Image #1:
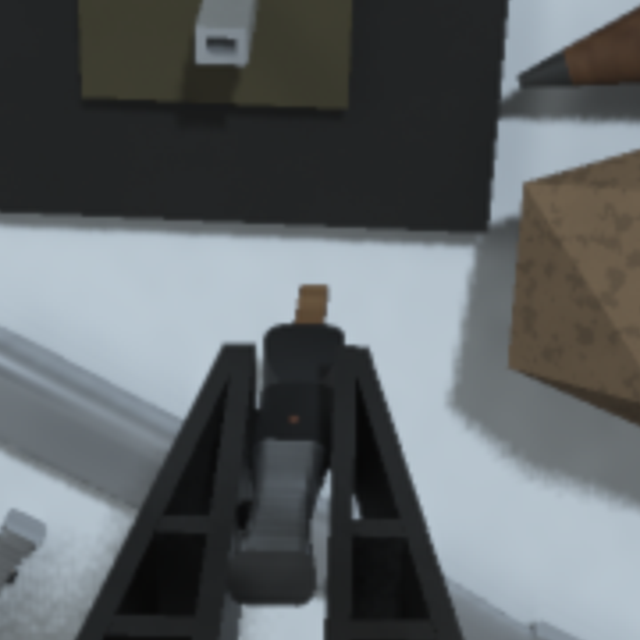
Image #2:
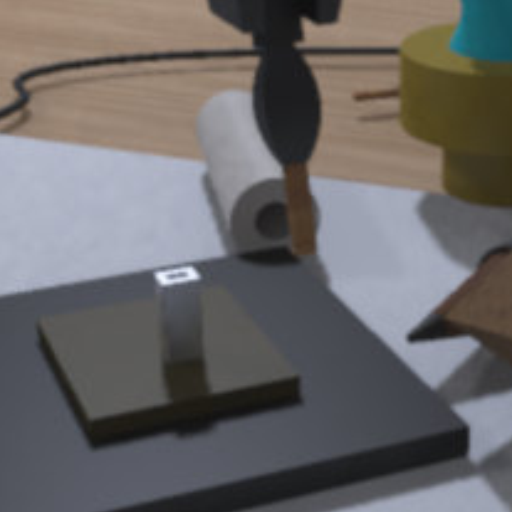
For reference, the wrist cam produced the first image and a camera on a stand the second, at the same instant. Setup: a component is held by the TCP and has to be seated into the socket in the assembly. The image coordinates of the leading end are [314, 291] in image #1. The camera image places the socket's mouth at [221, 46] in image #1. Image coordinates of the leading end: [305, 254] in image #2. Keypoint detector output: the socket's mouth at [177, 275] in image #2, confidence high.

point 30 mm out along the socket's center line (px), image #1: [193, 167]
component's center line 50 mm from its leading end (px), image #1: [287, 476]
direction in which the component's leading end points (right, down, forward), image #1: [0.01, -0.21, 0.98]
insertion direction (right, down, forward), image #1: [0.01, -0.44, 0.90]
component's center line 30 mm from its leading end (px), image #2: [280, 53]
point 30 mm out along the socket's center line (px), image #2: [165, 102]
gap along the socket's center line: 12 mm
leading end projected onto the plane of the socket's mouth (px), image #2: [307, 326]
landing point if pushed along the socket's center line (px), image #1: [318, 238]
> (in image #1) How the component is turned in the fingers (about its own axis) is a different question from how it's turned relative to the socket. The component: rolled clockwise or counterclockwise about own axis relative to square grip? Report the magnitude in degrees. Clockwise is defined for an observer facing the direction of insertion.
Unclear from this view: probably between 22° clockwise and 10° counterclockwise. I'd look again from closer, or from another side.
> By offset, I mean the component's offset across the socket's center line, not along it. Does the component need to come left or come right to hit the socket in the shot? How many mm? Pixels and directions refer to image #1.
Left, 15 mm
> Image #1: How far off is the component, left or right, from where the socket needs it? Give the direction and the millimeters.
15 mm right
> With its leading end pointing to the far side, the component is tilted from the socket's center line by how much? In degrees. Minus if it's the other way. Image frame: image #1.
+14
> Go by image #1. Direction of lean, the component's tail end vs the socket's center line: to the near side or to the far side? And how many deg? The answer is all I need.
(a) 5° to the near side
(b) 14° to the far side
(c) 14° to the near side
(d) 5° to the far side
c
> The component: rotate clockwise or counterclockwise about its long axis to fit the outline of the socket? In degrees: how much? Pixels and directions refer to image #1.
Unclear from this view: probably between 19° clockwise and 13° counterclockwise. A closer look or another angle would help.
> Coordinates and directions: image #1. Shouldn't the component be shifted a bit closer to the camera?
Yes
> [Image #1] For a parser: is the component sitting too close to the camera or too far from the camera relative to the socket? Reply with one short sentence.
It is too far from the camera.
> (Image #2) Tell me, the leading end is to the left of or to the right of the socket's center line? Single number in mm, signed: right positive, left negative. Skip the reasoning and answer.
+20
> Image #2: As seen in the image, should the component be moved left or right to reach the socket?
Left
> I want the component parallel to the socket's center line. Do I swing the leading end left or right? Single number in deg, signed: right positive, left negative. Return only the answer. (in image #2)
-5
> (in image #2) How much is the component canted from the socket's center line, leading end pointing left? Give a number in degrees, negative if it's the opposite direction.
-5
